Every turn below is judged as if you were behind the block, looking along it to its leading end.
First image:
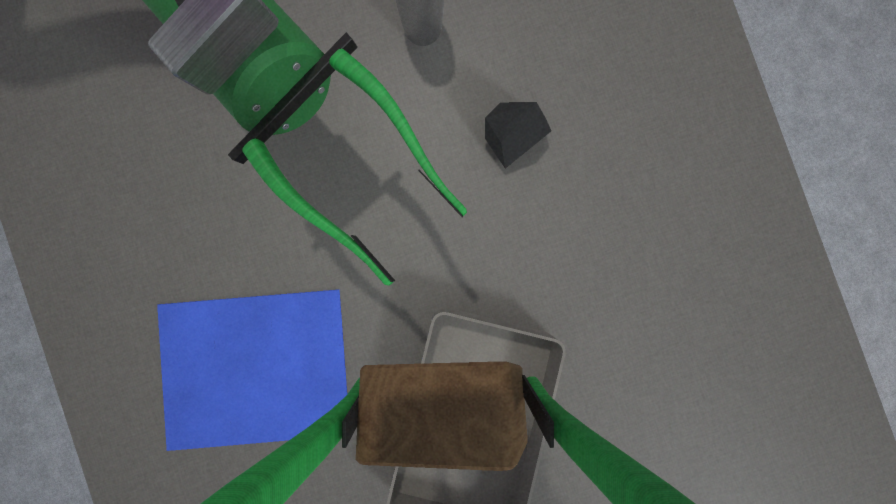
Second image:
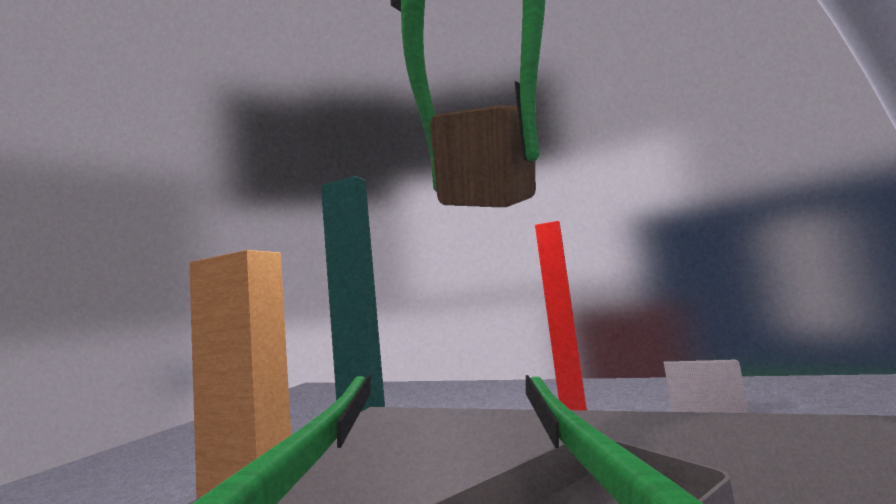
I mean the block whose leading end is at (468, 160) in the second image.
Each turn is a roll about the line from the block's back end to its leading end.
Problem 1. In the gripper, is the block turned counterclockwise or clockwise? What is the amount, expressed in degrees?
counterclockwise, 15.4°
